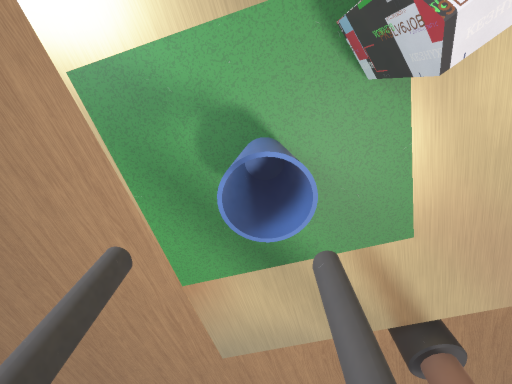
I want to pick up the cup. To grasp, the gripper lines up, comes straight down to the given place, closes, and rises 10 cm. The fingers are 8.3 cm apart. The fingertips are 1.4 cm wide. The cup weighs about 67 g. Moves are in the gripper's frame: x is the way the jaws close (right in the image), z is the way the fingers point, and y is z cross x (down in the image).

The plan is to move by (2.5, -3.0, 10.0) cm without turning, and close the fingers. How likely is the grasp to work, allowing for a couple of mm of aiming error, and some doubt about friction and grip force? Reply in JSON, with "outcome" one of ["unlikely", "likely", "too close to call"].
{"outcome": "unlikely"}

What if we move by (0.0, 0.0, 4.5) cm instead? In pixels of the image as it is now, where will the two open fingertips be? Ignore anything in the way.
(167, 211) and (298, 213)

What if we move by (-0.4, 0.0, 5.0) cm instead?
(164, 206) and (290, 209)

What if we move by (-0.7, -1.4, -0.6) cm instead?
(104, 240) and (302, 244)
